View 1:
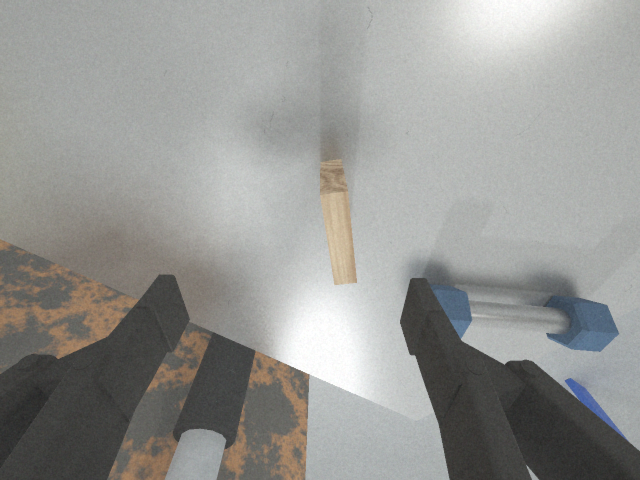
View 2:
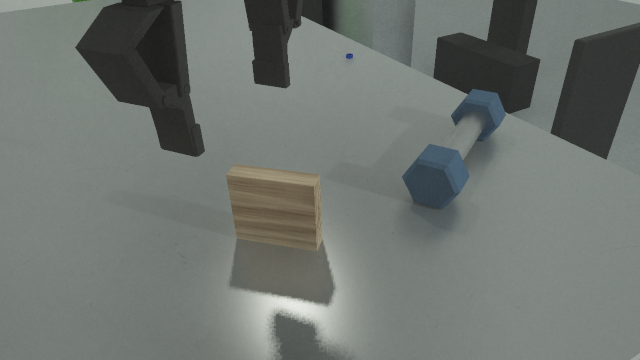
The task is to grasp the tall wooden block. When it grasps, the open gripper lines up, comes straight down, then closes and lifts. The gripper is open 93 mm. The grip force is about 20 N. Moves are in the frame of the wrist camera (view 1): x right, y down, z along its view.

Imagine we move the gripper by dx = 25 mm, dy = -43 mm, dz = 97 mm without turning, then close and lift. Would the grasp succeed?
Yes

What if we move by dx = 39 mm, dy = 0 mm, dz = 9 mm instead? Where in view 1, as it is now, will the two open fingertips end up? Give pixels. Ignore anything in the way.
(278, 294) and (483, 296)

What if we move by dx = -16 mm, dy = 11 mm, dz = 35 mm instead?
(186, 304) and (356, 307)

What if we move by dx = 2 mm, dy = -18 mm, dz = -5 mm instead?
(183, 256) and (413, 259)

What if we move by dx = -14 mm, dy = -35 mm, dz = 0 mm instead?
(151, 214) and (372, 218)
